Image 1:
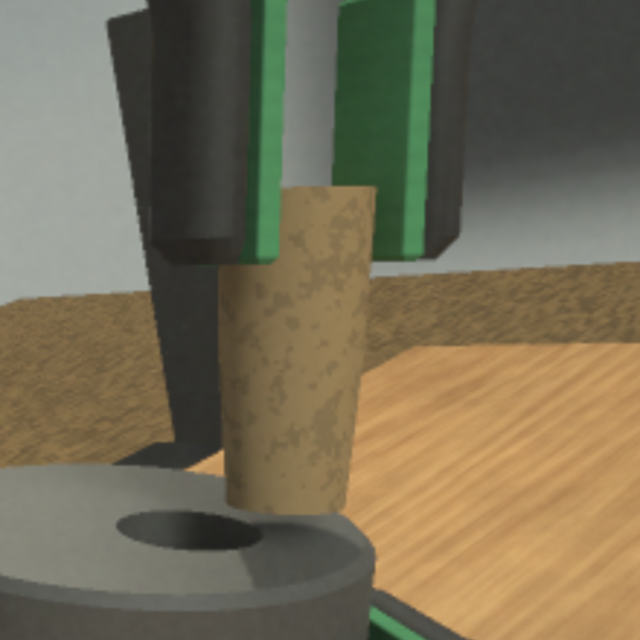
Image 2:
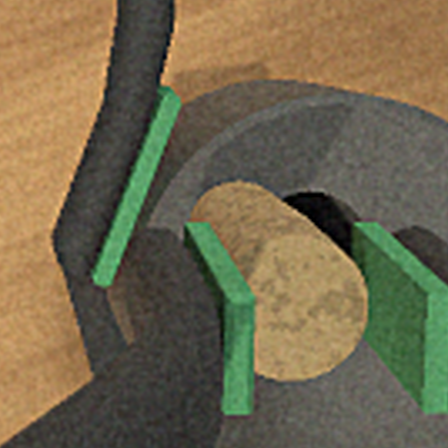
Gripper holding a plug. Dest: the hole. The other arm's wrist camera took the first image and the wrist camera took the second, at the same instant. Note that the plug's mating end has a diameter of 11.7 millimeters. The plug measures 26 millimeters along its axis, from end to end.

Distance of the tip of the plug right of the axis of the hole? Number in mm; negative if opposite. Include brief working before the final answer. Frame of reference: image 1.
Tip at (284, 504), hole at (188, 529)
Gap along the axis ≈ 2.2 mm
Pushed straight in, it lands at (282, 529)
Its miss has a component of 94.0 px right
Scale that way ≈ 12.11 px/mm
Offset = 94.0 / 12.11 = 7.8 mm
Answer: +7.8

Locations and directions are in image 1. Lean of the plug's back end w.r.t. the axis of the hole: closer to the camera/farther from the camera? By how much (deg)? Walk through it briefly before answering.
If it were straight, the plug would be seen about 75° from end-on
It's seen about 80° from end-on
Its back end leans 80 - 75 = 5° farther from the camera, so its tip points closer to the camera
Answer: farther, 5°

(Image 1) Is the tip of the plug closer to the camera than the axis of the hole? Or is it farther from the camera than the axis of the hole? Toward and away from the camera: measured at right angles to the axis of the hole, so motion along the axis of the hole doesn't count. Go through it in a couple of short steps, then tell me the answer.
Image 1: tip at (284, 504), hole at (188, 529)
Image 2: tip at (237, 228), hole at (309, 252)
Let g be the gap along the axis, d the offset away from image 1's camera, and s the offset to the right in image 1
s ≈ 7.8 mm
In image 1 it looks 2.8 mm out along the axis: 0.96 g + 0.28 d - 0.01 s = 2.8
In image 2 it looks 2.2 mm across the axis (down is positive): 1.0 d - 0.06 s = 2.2
Solving: g = 2.2 mm, d = 2.7 mm
Answer: farther
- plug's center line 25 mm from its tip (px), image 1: (295, 208)
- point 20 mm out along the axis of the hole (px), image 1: (204, 297)
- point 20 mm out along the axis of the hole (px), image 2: (363, 289)
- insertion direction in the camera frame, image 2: [-0.02, -0.05, 1.00]
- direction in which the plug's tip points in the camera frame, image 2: [-0.01, -0.15, 0.99]
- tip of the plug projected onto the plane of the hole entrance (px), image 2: (232, 225)
